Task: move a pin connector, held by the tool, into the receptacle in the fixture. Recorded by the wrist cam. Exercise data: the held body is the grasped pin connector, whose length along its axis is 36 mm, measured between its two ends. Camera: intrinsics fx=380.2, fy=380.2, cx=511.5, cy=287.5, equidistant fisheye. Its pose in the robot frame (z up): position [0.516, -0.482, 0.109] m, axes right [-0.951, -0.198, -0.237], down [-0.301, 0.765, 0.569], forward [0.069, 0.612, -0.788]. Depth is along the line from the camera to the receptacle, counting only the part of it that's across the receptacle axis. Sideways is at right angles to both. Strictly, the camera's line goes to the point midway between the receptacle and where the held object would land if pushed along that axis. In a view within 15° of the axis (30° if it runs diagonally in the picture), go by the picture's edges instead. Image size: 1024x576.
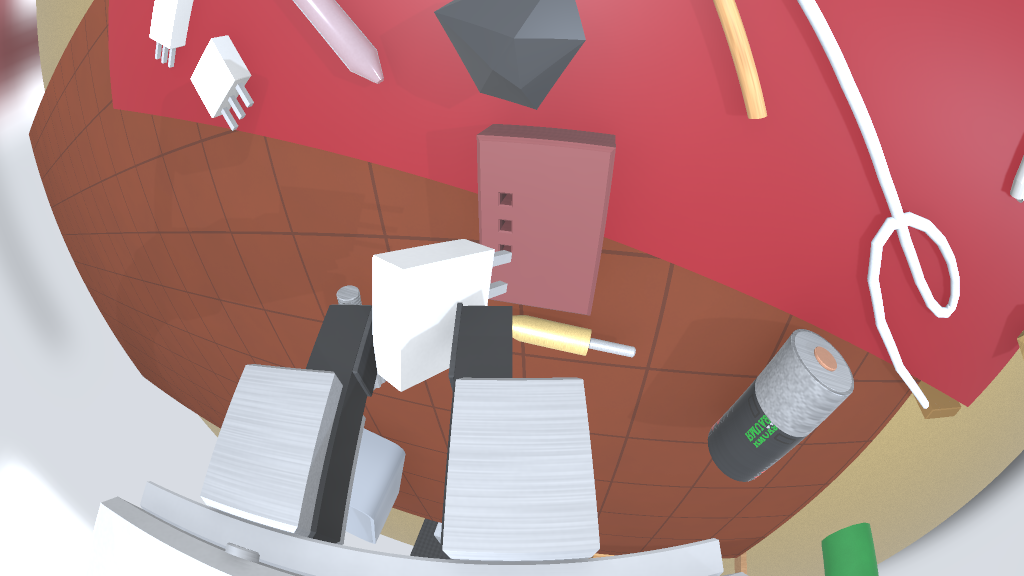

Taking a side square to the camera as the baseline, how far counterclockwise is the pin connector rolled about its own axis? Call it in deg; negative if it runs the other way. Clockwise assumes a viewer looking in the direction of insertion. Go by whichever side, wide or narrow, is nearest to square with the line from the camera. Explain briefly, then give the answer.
Across its tip, its midline runs from [498, 319] to [508, 251]
Square to the camera, that would run from [514, 321] to [491, 251]
So it's rolled about 34° clockwise
Answer: -34

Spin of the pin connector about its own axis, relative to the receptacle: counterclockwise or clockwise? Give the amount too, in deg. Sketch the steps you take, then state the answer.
Across its tip, its midline runs from [498, 319] to [508, 251]
Matched to the receptacle, that would run from [498, 319] to [508, 251]
So it's rolled about 0°
Answer: 0°

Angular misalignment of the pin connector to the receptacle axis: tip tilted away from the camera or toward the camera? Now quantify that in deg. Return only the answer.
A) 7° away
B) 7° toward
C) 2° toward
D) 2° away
A

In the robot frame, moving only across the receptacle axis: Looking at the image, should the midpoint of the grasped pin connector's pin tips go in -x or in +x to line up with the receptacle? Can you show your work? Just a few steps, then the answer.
Move right ≈ -6.7 mm, along [-0.98, 0.20, 0.00]
Move away from the camera ≈ -5.4 mm, along [0.20, 0.98, 0.00]
x: -6.7 × -0.98 + -5.4 × 0.2 = 5.5 mm
Answer: +x

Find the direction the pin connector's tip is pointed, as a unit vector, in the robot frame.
[-0.45, 0.20, -0.87]

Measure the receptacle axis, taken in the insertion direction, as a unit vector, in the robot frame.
[0.00, 0.00, -1.00]

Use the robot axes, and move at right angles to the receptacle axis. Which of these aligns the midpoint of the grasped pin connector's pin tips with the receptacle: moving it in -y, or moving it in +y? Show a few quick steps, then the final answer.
Move right ≈ -6.7 mm, along [-0.98, 0.20, 0.00]
Move away from the camera ≈ -5.4 mm, along [0.20, 0.98, 0.00]
y: -6.7 × 0.2 + -5.4 × 0.98 = -6.6 mm
Answer: -y

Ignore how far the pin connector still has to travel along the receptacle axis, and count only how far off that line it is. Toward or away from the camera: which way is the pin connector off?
Away from the camera

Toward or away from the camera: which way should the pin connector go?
Toward the camera

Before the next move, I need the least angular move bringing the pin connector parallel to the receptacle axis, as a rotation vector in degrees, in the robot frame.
[-12, -27, 0]

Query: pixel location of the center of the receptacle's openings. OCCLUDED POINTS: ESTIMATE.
[505, 226]

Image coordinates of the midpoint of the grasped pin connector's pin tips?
[503, 286]

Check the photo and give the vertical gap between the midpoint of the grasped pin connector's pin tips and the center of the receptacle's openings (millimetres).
17.6 mm

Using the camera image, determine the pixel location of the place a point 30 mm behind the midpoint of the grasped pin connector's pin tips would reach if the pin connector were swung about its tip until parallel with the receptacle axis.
[463, 375]

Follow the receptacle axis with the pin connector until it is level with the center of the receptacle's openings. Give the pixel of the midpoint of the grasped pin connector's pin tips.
[518, 251]

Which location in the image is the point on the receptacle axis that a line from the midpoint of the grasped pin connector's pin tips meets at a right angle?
[486, 258]

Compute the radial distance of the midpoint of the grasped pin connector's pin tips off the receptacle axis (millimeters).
8.6 mm
